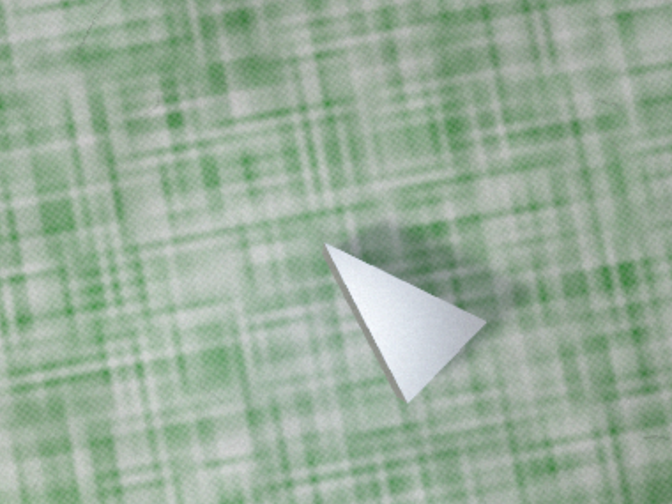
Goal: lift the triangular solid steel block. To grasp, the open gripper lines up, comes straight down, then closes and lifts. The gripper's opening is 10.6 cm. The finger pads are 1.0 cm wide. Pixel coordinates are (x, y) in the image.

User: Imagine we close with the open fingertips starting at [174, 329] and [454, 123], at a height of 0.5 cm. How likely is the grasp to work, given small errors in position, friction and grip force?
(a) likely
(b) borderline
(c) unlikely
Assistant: c
